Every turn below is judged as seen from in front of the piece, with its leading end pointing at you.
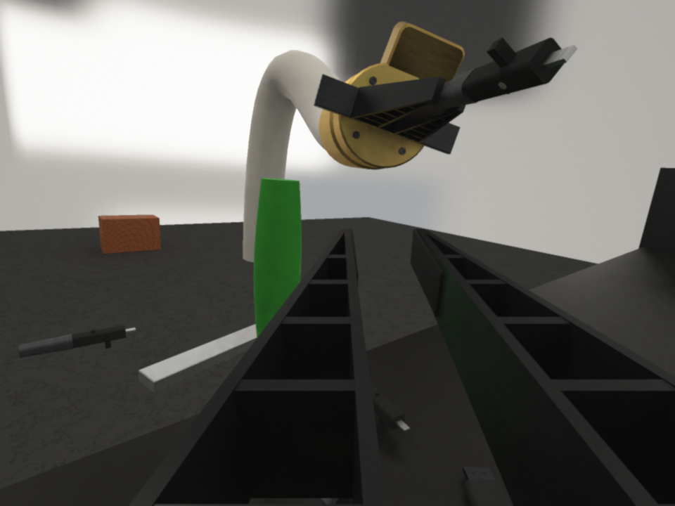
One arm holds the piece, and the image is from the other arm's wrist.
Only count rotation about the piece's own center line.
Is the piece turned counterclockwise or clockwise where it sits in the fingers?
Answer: Clockwise
